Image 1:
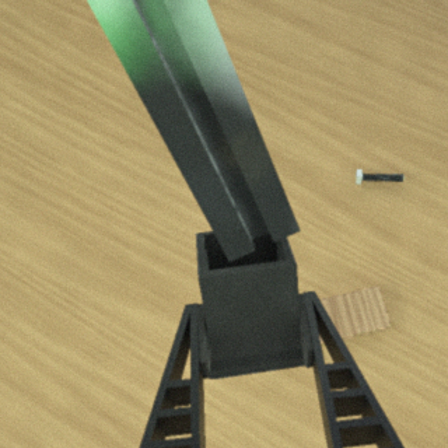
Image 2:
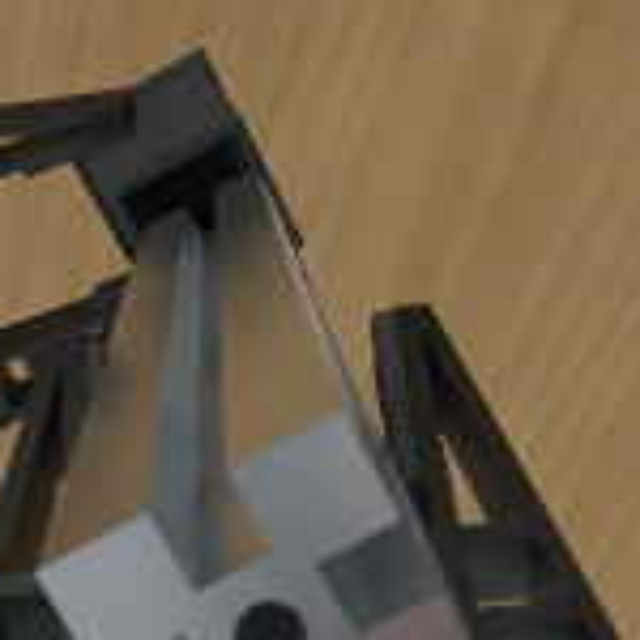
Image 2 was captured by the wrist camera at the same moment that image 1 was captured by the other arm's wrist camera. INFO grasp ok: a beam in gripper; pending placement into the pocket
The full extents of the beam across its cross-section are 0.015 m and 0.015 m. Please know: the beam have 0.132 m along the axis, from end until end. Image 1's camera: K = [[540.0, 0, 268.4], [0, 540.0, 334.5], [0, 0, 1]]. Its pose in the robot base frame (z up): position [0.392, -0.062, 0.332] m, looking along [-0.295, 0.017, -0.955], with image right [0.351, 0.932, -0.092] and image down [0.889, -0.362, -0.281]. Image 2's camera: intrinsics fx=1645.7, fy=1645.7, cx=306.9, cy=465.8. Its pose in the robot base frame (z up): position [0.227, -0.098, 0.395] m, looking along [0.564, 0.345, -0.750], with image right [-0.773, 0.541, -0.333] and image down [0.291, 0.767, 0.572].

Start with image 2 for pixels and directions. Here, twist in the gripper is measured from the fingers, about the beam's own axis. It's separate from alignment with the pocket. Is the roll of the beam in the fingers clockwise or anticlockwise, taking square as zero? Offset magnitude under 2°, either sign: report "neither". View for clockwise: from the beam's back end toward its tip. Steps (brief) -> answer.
Across its tip, its midline runs from [175, 282] to [284, 223]
Square in the fingers, that would run from [168, 259] to [291, 246]
So it's rolled about 22° anticlockwise
Final answer: anticlockwise
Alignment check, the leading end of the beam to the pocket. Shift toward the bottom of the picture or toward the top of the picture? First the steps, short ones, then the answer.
Tip at [230, 252], pocket at [205, 219]
Gap along the axis ≈ 3.6 mm
Pushed straight in, it lands at [223, 242]
Its miss has a component of 24.3 px toward the bottom of the picture
Scale that way ≈ 7.74 px/mm
Offset = 24.3 / 7.74 = 3.1 mm
Final answer: up
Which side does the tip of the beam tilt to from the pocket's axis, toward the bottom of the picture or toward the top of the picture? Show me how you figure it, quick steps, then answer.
Tip at [230, 252]
50 mm back along its center line: [237, 322]
If it were straight, that would be at [351, 433]
The difference has a component of 112.9 px toward the top of the picture
At about 9.67 px/mm, that's 112.9 / 9.67 = 11.7 mm
Its back end leans asin(11.7 / 50) = 14° that way, so its tip points toward the bottom of the picture
Final answer: down
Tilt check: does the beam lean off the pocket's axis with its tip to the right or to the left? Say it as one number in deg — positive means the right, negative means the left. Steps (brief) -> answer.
Tip at [230, 252]
50 mm back along its center line: [237, 322]
If it were straight, that would be at [351, 433]
The difference has a component of 107.4 px to the left
At about 10.36 px/mm, that's 107.4 / 10.36 = 10.4 mm
Its back end leans asin(10.4 / 50) = 12° that way, so its tip points to the right
Final answer: 12
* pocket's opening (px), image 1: [242, 246]
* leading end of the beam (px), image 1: [258, 227]
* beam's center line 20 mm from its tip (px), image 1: [217, 138]
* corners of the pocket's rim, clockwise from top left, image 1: [203, 234], [275, 225], [286, 259], [206, 270]
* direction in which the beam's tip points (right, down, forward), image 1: [0.36, 0.66, 0.66]
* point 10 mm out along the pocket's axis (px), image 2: [224, 247]
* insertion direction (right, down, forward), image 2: [-0.27, -0.46, 0.85]
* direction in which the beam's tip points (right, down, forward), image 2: [-0.06, -0.25, 0.97]
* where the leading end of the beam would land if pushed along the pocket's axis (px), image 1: [260, 243]
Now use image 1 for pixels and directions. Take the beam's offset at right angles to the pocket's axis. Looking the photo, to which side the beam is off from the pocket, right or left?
Right
